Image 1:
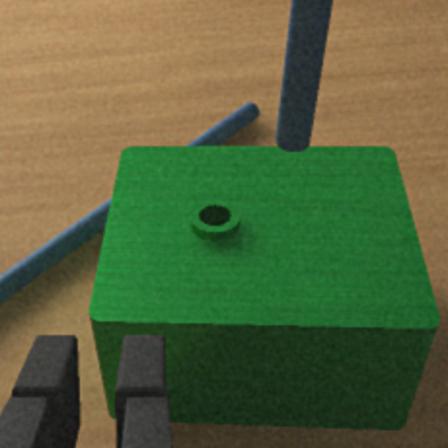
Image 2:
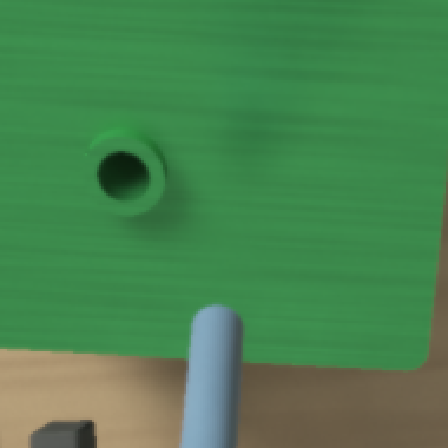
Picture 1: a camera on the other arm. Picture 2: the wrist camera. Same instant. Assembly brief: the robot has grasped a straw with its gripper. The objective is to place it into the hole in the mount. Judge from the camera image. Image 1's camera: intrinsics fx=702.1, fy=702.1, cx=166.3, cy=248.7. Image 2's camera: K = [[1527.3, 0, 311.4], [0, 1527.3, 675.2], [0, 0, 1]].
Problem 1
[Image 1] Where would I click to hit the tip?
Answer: (292, 141)

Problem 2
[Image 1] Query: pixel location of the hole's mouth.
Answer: (215, 215)

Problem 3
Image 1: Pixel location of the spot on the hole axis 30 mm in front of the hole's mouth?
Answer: (214, 94)

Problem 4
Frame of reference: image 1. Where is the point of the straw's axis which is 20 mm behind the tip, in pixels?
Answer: (306, 43)

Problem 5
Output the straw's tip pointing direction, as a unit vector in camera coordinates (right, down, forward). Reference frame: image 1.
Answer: [0.02, 0.68, 0.73]

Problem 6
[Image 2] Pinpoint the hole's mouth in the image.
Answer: (123, 176)

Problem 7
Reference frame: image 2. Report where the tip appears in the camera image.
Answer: (218, 327)

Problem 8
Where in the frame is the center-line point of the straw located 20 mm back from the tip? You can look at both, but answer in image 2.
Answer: (210, 425)

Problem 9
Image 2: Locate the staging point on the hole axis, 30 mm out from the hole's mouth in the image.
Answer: (91, 287)

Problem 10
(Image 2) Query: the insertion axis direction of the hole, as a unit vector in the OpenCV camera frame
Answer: [0.04, -0.68, 0.74]

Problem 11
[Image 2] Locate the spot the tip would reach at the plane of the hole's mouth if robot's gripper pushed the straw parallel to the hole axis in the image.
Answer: (232, 235)

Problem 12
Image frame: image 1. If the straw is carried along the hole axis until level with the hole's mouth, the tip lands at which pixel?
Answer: (284, 239)

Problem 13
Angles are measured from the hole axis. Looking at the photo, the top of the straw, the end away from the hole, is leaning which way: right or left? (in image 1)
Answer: right

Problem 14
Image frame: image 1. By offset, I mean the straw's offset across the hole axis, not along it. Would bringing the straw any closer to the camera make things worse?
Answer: Yes

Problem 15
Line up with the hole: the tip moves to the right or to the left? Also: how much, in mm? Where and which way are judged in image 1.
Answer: left, 14.8 mm

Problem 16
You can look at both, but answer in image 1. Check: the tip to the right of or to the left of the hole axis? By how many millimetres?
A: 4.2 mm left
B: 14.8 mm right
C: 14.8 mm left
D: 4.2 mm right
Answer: B

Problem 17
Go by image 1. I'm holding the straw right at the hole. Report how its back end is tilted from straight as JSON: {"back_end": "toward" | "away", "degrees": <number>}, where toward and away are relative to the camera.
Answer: {"back_end": "toward", "degrees": 3}

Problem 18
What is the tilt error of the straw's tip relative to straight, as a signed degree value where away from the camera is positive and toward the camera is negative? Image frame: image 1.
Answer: +3°

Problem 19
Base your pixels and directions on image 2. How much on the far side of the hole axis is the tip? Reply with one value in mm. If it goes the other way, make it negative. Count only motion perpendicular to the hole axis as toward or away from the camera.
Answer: 4.2

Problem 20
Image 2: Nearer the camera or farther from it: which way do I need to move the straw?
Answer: Nearer the camera.
